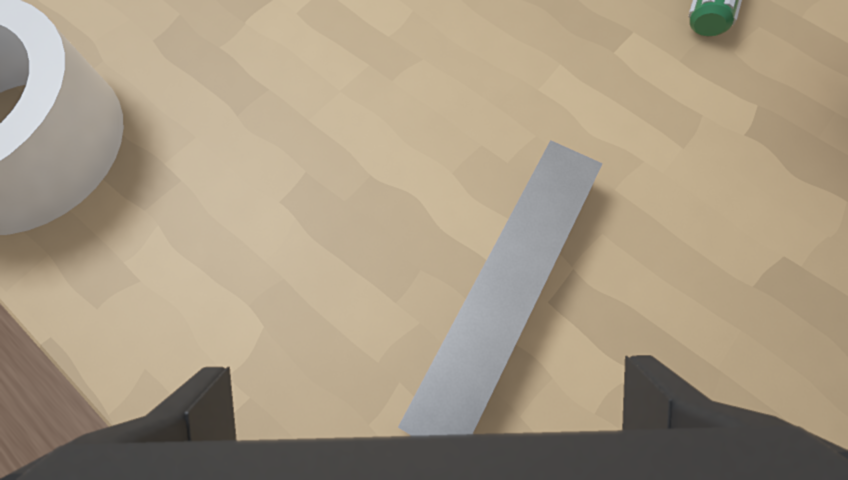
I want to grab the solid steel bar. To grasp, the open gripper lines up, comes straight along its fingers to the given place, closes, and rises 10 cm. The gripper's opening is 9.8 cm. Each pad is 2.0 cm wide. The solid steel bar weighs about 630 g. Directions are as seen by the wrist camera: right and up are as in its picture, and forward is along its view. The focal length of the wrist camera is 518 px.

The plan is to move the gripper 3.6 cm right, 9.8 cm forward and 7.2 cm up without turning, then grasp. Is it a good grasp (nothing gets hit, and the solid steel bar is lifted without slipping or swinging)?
No

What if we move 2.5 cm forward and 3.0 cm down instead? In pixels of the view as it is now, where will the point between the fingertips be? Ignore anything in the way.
[427, 474]

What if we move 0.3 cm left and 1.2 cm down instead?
[417, 447]

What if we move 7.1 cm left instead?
[146, 398]

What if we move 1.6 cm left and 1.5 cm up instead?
[365, 340]

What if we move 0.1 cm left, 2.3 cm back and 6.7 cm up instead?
[422, 109]

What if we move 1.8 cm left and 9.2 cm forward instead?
[384, 332]
